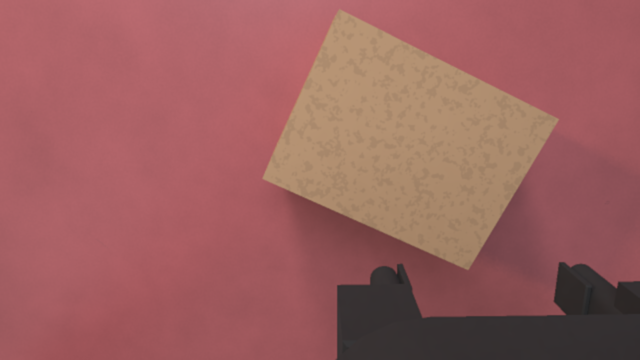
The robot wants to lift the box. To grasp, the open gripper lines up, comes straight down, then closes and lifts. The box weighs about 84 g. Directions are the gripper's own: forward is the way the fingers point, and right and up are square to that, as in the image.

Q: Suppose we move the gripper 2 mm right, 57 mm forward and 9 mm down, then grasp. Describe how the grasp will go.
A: It slips out as the fingers close.
